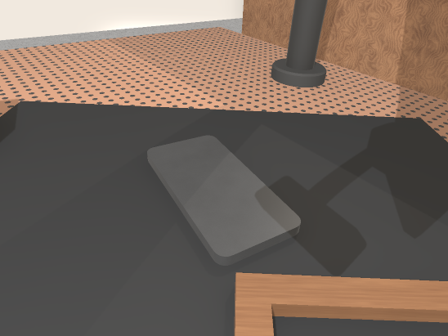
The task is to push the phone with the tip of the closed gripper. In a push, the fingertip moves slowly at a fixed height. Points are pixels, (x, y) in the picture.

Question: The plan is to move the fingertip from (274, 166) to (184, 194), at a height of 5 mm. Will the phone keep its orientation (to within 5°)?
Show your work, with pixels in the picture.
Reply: In the picture, it goes mostly left.
The center of mass is at (214, 185).
The push's line passes through the center of mass.
Pushing left, through the center of mass, slides it with almost no turn.
Answer: Yes.
